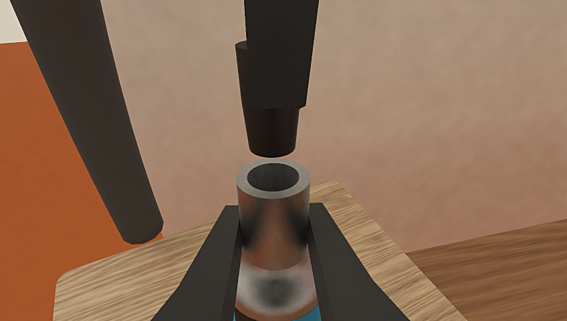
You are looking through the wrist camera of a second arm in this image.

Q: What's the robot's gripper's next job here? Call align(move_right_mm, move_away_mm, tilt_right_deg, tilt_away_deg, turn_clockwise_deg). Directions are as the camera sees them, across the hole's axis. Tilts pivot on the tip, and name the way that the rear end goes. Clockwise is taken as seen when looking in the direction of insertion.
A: align(0.0, 0.0, 0, 0, 0)
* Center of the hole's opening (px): [273, 176]
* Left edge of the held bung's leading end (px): [249, 147]
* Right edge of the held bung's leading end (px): [295, 145]
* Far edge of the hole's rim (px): [272, 163]
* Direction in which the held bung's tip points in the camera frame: [0.01, 0.85, 0.52]
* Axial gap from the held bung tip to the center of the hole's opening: 9 mm
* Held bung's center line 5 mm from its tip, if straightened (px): [271, 129]
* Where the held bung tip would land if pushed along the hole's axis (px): [273, 176]
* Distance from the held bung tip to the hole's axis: 0 mm
